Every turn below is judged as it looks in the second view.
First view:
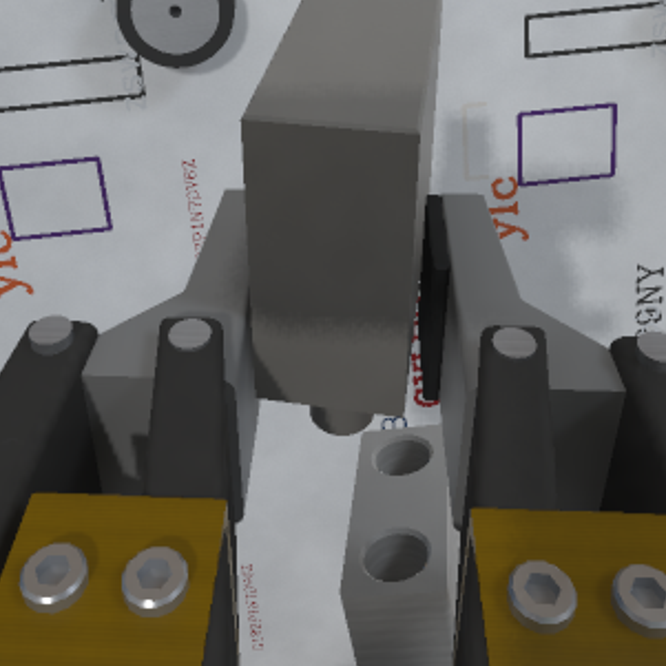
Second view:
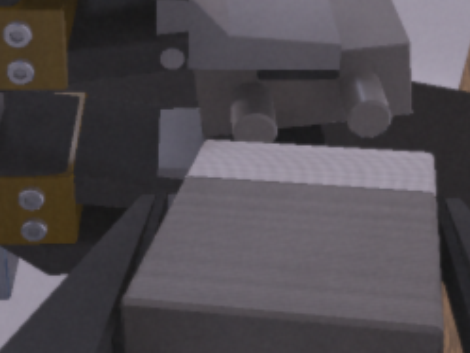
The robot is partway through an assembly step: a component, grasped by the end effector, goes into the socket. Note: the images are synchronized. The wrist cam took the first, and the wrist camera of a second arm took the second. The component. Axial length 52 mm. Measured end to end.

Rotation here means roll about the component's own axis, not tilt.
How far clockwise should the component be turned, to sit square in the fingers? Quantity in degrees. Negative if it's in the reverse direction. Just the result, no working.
7
